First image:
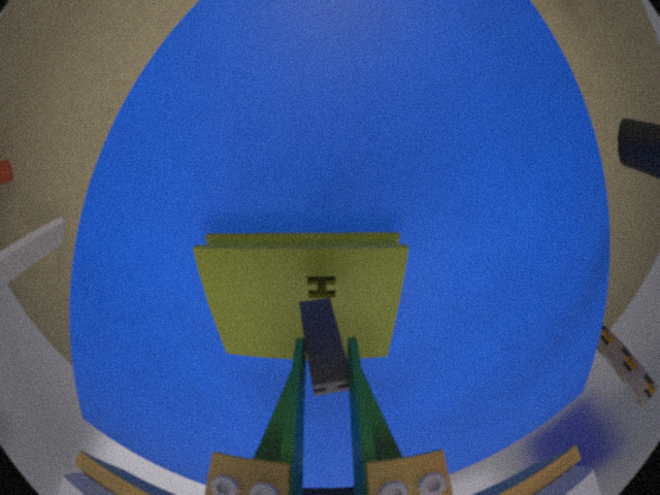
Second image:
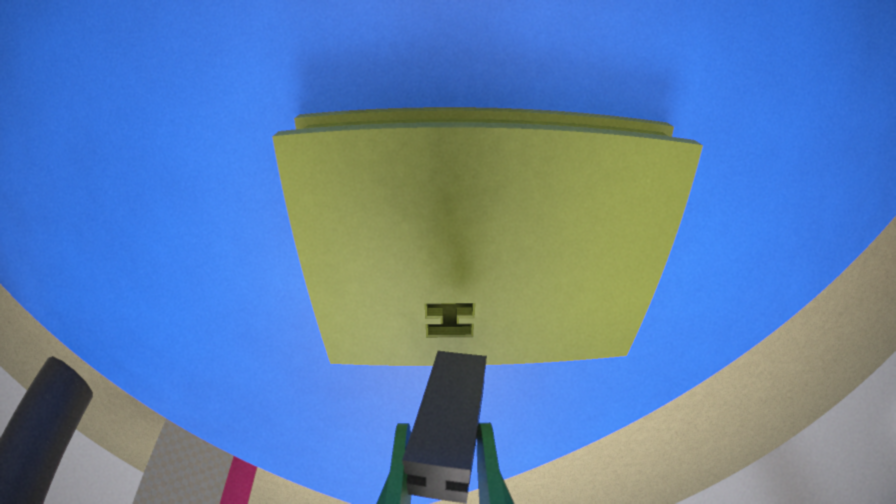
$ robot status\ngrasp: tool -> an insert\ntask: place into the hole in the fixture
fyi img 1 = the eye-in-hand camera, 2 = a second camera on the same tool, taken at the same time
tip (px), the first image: (315, 309)
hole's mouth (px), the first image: (321, 288)
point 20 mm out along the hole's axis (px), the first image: (321, 317)
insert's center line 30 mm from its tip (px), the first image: (329, 377)
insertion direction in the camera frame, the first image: [-0.02, -0.37, 0.93]
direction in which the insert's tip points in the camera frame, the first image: [-0.19, -0.56, 0.81]
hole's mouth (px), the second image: (449, 321)
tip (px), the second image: (461, 372)
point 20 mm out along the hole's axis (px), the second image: (451, 378)
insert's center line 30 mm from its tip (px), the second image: (439, 467)
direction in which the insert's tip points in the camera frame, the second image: [0.16, -0.38, 0.91]
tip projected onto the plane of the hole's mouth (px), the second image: (458, 325)
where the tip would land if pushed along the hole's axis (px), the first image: (316, 285)

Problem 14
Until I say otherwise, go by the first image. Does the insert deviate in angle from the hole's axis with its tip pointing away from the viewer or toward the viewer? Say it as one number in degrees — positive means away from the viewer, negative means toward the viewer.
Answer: -12

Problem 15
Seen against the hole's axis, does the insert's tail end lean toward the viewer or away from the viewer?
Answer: away

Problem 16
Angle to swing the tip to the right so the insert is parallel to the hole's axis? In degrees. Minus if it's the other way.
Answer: 11

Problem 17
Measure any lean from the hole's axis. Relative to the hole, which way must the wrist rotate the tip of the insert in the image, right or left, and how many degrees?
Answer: Right, 11 degrees

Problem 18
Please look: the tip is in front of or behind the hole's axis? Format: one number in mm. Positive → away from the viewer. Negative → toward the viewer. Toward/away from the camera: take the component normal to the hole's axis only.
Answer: -1.5

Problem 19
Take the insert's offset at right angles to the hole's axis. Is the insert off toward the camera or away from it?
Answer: toward

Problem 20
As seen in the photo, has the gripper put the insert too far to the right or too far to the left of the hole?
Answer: It has put it too far to the left.

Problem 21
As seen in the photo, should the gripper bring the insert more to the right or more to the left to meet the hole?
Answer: It should bring it more to the right.

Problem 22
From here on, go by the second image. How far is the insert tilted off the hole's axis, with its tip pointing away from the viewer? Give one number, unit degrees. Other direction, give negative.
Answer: 13
